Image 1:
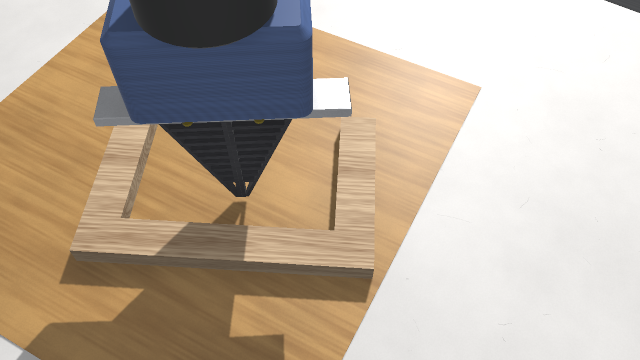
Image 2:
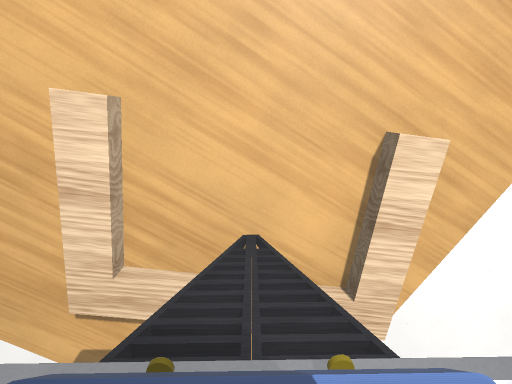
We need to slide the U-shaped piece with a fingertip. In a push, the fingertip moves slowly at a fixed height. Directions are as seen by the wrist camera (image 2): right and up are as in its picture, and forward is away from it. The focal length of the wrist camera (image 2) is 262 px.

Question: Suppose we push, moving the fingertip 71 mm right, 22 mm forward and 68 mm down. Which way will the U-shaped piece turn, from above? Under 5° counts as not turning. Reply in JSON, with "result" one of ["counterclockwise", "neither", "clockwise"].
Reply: {"result": "clockwise"}
